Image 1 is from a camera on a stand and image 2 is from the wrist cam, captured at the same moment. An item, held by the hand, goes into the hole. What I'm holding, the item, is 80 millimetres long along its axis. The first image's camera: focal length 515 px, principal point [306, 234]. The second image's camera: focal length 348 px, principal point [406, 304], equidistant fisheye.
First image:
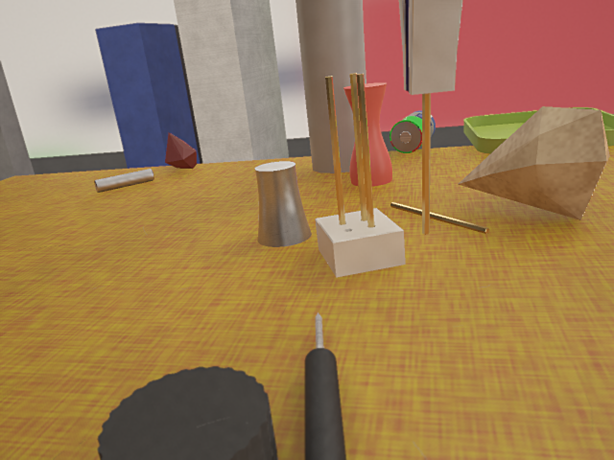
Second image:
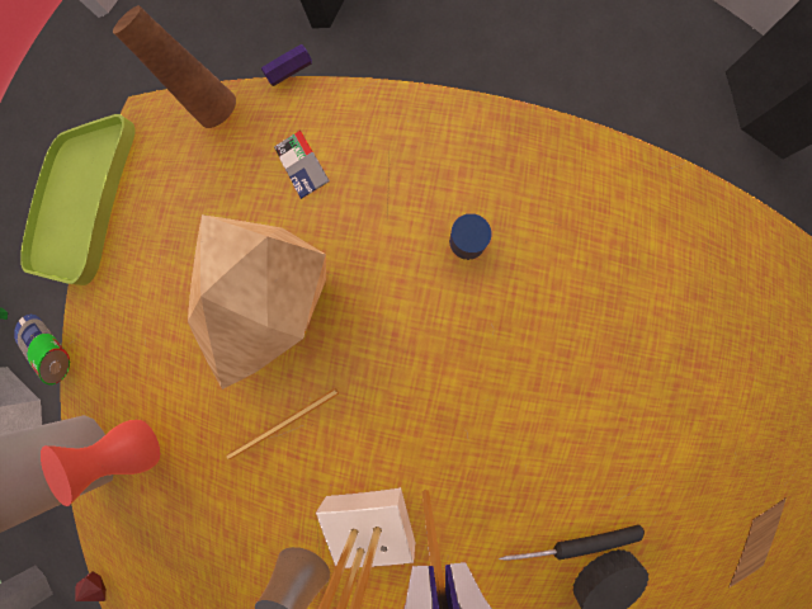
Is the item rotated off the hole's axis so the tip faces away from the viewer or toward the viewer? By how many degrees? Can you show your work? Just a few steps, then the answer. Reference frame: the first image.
If it were straight, the item would be seen about 69° from end-on
It's seen about 65° from end-on
Its back end leans 69 - 65 = 4° toward the viewer, so its tip points away from the viewer
So: 4° away
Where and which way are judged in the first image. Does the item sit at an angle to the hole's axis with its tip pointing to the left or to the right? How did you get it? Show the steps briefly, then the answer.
Tip at [425, 233]
50 mm back along its center line: [426, 128]
If it were straight, that would be at [422, 127]
The difference has a component of 3.3 px to the right
At about 2.35 px/mm, that's 3.3 / 2.35 = 1.4 mm
Its back end leans asin(1.4 / 50) = 2° that way, so its tip points to the left
So: Left
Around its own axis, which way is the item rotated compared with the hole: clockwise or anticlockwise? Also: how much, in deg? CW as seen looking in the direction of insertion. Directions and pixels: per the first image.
Hard to tell from this view: somewhere between 23° clockwise and 17° anticlockwise. A closer look or another angle would help.
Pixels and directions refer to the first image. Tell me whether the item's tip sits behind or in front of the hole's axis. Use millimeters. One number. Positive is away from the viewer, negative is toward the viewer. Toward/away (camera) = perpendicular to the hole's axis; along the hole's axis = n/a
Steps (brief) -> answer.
The first image: tip at [425, 233], hole at [348, 230]
The second image: tip at [425, 492], hole at [383, 549]
Let g be the gap along the axis, d the offset away from the first image's camera, and s the offset to the right in the first image
s ≈ 37.6 mm
In the first image it looks -4.7 mm out along the axis: 0.94 g + 0.34 d - 0.03 s = -4.7
In the second image it looks 12.8 mm across the axis (right is positive): -1.0 d - 0.08 s = 12.8
Solving: g = 1.9 mm, d = -15.8 mm
So: -15.8
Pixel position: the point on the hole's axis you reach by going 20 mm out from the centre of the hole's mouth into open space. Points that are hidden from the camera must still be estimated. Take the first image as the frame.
[345, 192]
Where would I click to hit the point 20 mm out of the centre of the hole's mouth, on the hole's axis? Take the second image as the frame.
[377, 573]
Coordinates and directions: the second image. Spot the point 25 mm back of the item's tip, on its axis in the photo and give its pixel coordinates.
[429, 520]
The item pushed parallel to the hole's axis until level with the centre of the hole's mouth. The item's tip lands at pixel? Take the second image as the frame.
[425, 490]
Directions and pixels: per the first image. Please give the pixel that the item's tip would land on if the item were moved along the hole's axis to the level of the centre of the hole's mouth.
[425, 236]
